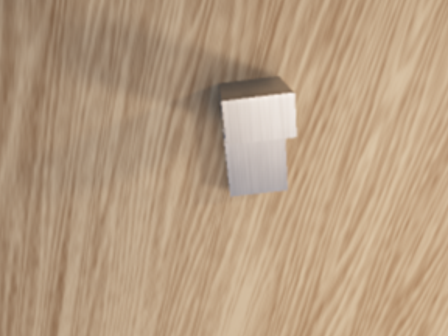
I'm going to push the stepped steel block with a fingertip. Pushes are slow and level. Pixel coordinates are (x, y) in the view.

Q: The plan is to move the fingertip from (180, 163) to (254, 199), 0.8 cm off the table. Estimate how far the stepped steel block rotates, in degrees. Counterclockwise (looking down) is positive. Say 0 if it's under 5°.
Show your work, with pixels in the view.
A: In the view, it goes mostly right.
The center of mass is at (254, 123). Projected to the push's height, it's at (252, 118).
The push's line passes below the center of mass.
Pushing right, below the center of mass, turns it counterclockwise.
Answer: 18
